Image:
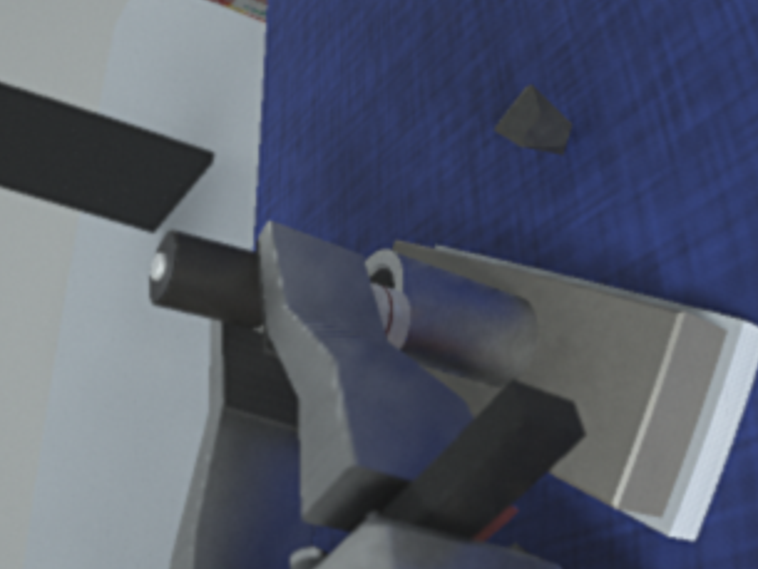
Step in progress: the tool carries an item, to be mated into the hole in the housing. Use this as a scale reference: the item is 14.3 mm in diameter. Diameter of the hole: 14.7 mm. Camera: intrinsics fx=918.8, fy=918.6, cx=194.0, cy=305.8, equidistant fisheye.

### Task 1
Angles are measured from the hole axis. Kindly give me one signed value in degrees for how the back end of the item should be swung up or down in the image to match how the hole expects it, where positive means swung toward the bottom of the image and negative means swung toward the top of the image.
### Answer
-2°

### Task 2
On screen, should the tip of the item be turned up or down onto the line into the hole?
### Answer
down

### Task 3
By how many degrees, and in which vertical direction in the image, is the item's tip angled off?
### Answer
2° up

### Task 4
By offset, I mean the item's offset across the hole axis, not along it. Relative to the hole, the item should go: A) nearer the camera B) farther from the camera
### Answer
B

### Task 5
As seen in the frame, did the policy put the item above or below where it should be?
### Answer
Below

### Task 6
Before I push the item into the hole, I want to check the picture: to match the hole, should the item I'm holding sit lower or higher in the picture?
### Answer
higher

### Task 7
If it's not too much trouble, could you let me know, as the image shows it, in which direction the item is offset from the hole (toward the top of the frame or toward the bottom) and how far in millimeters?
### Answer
Toward the bottom of the frame, 4.3 mm
